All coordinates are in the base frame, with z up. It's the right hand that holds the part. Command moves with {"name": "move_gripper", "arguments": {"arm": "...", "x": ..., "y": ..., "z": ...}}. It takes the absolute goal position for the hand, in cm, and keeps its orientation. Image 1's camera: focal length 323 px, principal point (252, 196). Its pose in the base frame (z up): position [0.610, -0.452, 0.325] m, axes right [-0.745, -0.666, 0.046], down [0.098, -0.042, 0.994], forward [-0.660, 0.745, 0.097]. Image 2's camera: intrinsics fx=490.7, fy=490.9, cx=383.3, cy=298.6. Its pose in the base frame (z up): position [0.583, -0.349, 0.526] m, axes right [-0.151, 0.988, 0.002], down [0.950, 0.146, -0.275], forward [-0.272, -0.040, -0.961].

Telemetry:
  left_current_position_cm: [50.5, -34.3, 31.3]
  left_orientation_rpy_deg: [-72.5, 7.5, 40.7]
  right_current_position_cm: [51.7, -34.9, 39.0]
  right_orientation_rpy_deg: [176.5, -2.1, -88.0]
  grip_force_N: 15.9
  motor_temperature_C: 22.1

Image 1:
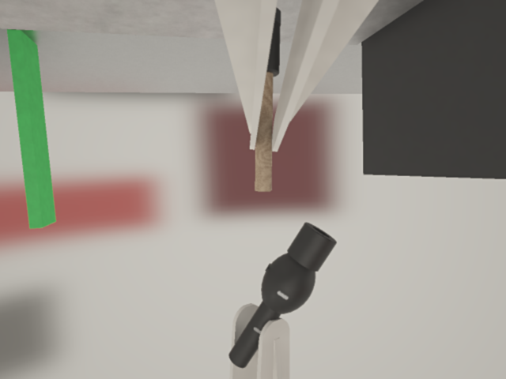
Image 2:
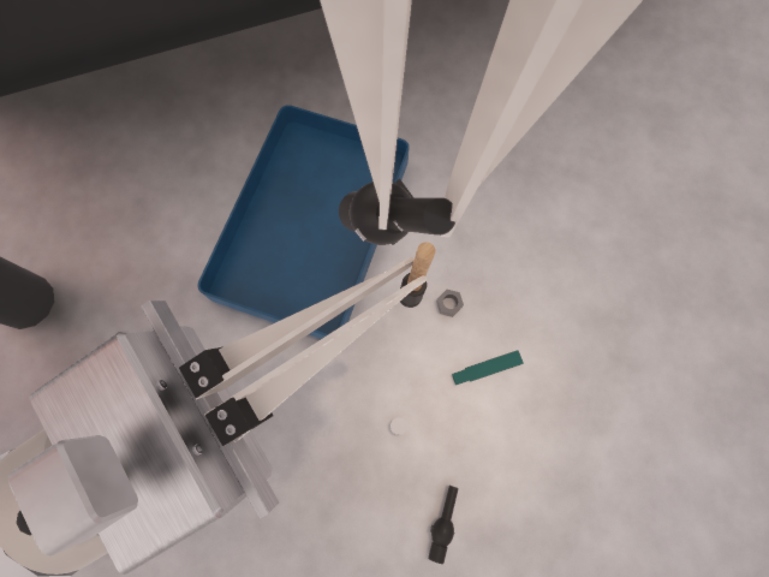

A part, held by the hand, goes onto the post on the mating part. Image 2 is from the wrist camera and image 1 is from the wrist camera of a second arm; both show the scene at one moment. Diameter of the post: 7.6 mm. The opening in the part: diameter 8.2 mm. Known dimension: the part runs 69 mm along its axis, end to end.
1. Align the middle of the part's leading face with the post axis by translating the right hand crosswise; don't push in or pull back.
{"name": "move_gripper", "arguments": {"arm": "right", "x": 52.3, "y": -32.0, "z": 38.9}}
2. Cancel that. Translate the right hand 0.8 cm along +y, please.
{"name": "move_gripper", "arguments": {"arm": "right", "x": 51.7, "y": -34.1, "z": 39.0}}
